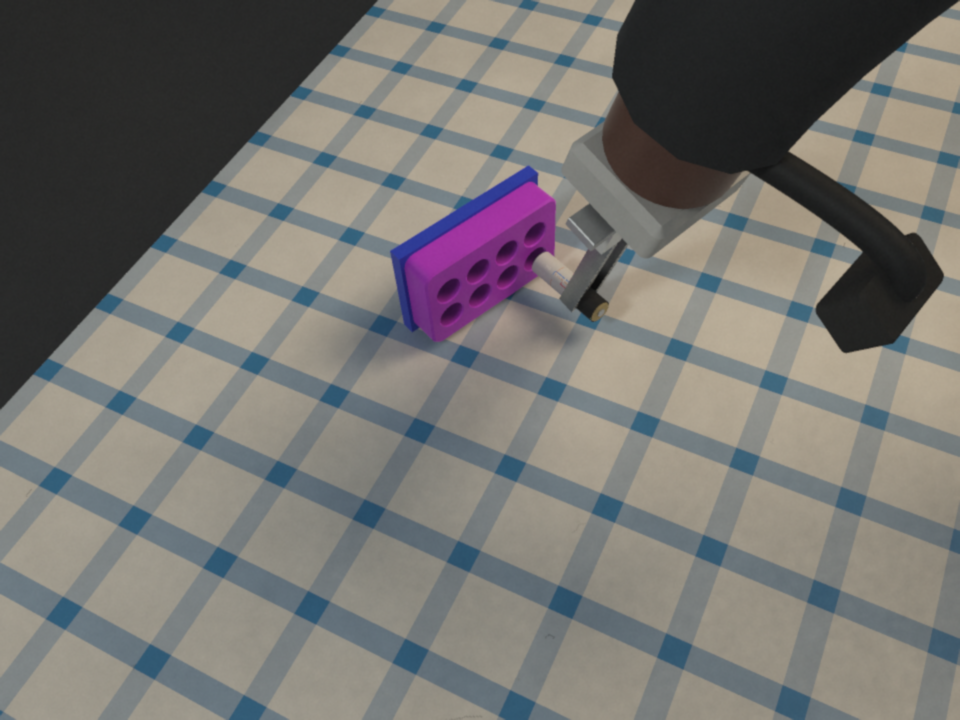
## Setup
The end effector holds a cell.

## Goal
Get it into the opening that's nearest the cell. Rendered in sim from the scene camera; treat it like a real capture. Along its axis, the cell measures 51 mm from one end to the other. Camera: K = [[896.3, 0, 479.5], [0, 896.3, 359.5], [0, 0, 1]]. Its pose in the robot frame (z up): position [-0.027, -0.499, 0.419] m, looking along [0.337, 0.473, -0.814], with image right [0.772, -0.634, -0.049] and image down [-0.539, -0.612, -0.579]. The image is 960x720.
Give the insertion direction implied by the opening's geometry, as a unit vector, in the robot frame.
[0.00, 1.00, 0.00]
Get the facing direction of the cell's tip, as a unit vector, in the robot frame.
[0.00, 1.00, 0.00]
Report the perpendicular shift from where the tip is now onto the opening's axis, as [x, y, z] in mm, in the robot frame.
[0.0, 0.0, -2.0]
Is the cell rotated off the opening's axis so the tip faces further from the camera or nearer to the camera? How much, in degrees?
0°
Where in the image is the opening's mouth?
(535, 259)
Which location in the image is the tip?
(540, 261)
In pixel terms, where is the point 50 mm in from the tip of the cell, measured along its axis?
(600, 312)
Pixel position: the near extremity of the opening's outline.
(529, 254)
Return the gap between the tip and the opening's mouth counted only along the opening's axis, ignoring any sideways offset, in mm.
4.9 mm
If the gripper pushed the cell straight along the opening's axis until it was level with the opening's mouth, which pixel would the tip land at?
(535, 257)
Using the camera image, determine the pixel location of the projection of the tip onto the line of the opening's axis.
(540, 264)
